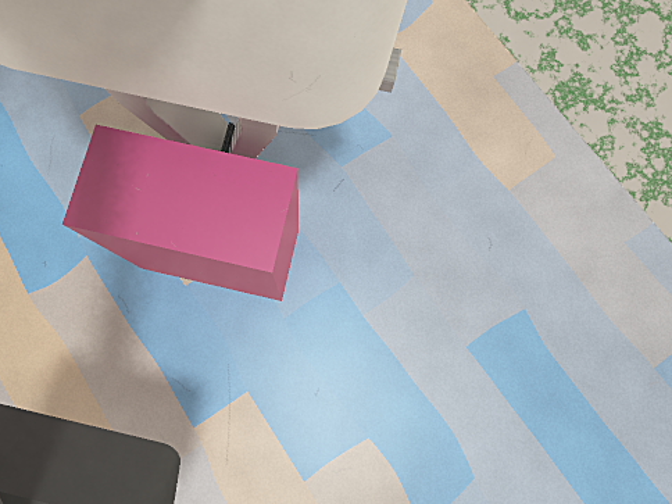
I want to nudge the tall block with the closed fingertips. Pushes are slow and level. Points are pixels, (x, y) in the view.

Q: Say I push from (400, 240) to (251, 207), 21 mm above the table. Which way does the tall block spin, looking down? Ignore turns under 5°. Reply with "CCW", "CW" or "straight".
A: CCW
